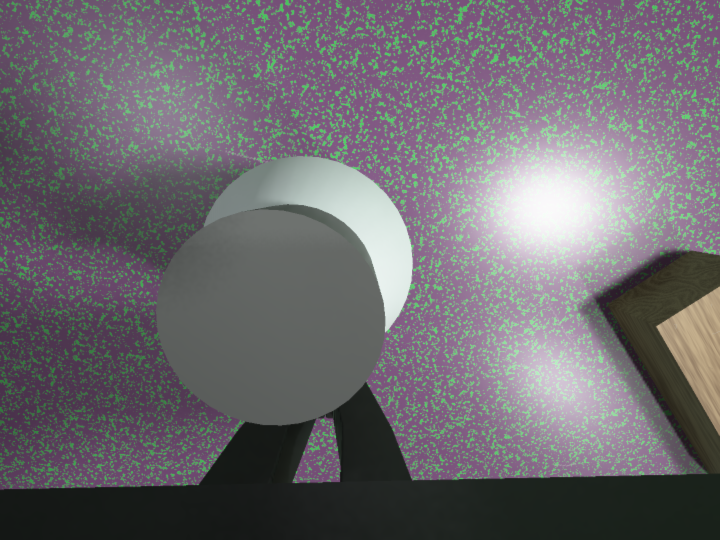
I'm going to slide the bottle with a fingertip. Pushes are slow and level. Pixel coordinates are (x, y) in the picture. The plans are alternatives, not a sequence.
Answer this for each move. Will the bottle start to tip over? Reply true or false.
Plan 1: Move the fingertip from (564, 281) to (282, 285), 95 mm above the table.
true
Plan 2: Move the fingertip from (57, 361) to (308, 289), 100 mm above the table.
true
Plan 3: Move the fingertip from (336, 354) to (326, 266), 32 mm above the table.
false
